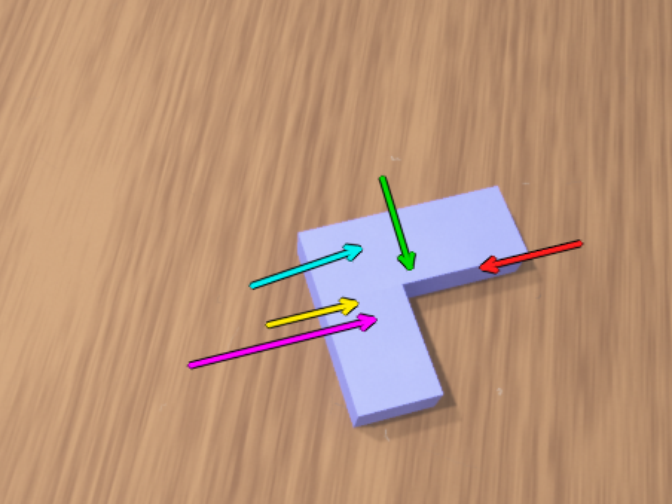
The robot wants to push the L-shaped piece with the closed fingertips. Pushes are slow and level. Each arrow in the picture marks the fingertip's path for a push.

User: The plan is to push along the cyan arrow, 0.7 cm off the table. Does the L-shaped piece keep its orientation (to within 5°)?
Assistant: No
